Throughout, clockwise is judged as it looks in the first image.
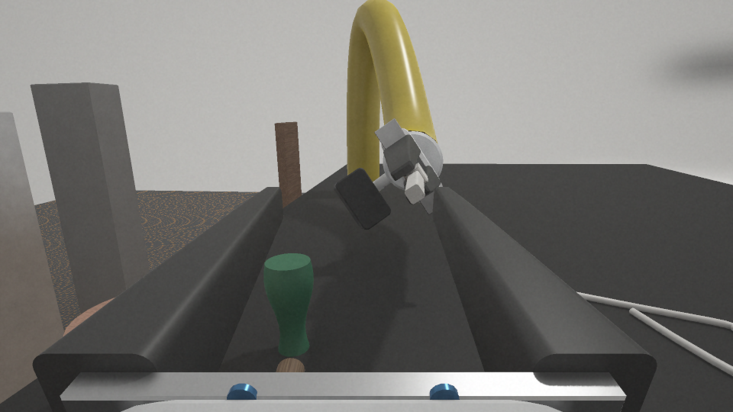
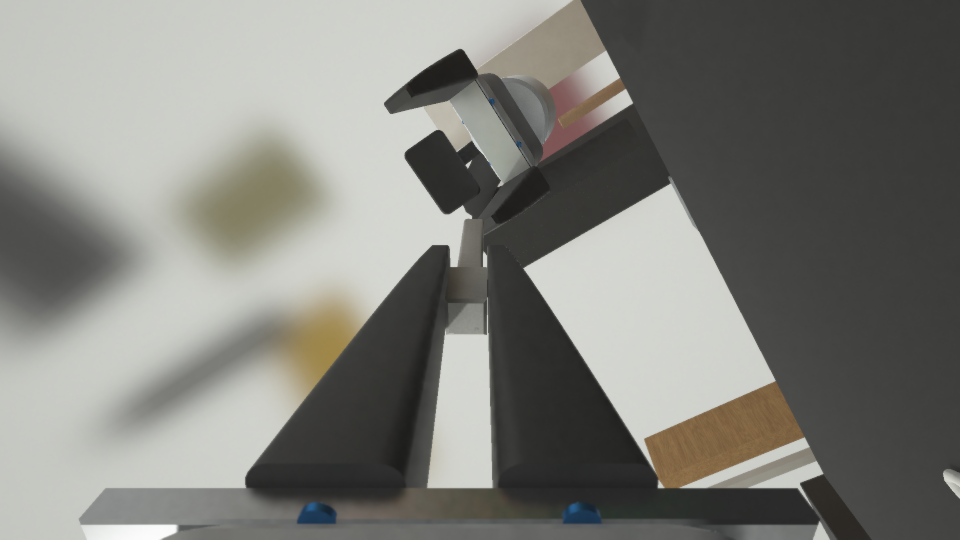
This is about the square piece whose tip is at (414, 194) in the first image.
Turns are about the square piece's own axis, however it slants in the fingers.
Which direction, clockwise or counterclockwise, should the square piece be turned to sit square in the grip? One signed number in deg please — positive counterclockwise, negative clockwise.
0.0
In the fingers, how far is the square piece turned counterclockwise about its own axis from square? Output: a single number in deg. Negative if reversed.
0.0
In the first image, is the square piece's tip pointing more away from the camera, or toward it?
toward
